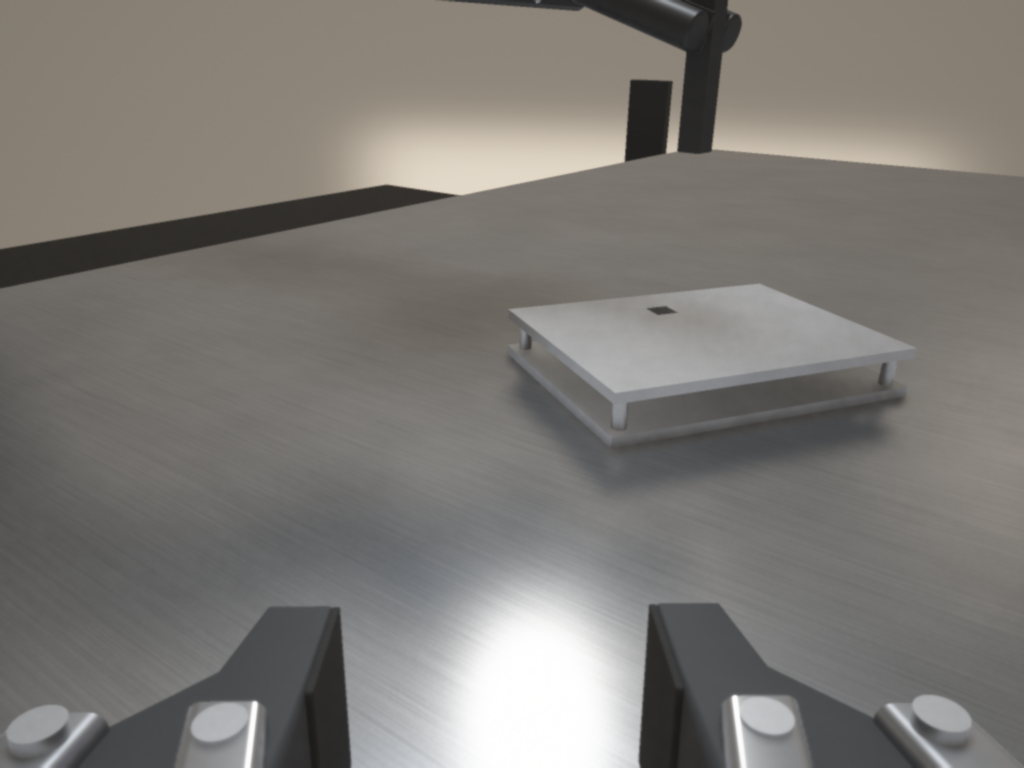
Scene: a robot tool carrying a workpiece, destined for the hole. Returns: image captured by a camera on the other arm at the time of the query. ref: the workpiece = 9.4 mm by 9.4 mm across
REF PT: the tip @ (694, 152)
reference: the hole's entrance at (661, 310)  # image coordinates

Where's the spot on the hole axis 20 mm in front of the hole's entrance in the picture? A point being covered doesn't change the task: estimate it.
(666, 261)
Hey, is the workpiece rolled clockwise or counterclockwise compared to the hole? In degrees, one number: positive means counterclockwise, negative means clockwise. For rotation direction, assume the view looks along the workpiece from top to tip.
+27.1
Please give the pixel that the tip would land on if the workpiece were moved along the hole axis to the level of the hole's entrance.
(677, 310)
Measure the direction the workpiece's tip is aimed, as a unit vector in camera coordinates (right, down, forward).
[-0.02, 0.92, 0.39]
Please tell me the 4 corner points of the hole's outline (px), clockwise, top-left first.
(645, 308), (665, 305), (678, 312), (657, 314)
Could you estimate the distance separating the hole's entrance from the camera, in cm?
32.7 cm
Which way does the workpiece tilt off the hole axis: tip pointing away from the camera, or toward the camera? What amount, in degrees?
toward, 0.2°
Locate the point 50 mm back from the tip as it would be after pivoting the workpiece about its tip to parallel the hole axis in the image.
(709, 4)
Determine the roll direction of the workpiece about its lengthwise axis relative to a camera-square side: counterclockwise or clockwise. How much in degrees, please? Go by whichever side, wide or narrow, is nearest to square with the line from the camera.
clockwise, 28.5°
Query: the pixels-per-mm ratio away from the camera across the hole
0.7
